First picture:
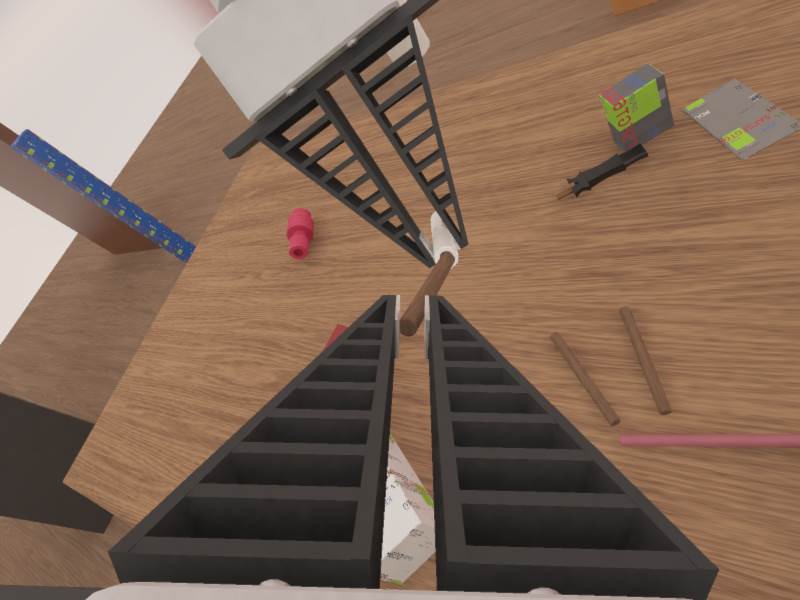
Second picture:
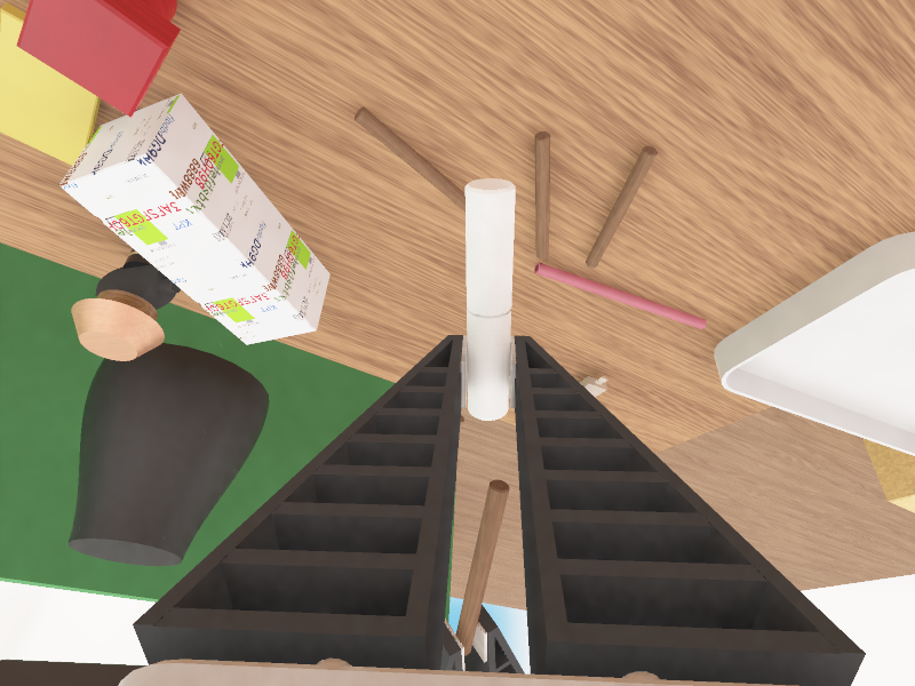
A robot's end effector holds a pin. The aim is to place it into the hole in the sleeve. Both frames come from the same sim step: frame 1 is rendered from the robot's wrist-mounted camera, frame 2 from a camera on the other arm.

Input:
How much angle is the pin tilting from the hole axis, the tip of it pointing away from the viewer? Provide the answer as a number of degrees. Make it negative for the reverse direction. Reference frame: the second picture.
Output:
10
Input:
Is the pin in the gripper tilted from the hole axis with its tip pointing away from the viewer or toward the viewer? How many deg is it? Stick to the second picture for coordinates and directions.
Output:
Away, 10°
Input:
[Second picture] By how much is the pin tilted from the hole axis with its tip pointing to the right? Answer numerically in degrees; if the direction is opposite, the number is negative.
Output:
10
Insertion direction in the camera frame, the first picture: [0.03, -0.43, 0.90]
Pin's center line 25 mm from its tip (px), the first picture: (436,278)
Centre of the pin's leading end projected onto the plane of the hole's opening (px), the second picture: (501,425)
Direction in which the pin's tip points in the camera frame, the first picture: [0.27, -0.38, 0.88]
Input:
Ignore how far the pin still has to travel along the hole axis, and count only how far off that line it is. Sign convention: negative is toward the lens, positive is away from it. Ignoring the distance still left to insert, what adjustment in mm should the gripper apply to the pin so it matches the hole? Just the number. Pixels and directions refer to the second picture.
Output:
8
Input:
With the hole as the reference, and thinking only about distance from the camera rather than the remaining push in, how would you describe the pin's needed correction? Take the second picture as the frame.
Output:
Further from the camera
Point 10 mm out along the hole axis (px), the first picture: (447,265)
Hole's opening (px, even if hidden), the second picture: (488,408)
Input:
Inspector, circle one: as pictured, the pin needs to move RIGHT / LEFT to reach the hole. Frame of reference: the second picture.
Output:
Left
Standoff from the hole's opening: 23 mm
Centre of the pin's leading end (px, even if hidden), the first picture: (447,259)
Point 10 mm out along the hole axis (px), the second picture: (487,434)
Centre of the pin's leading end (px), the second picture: (499,484)
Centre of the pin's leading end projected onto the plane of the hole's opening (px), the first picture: (445,241)
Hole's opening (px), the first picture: (446,258)
